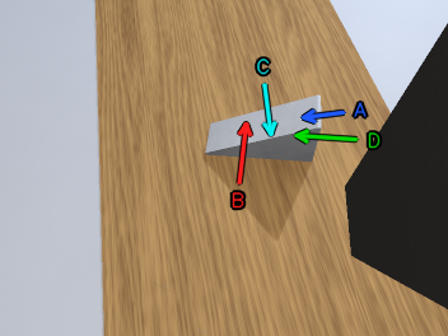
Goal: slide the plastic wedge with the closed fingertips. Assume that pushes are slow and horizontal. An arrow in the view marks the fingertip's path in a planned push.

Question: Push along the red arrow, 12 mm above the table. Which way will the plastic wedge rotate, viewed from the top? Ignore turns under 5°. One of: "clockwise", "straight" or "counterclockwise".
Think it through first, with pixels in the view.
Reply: The push goes from (239, 182) to (246, 124).
In the view, it goes mostly up.
The center of mass is at (276, 133).
The push's line passes left of the center of mass.
Pushing up, left of the center of mass, turns it clockwise.
Answer: clockwise
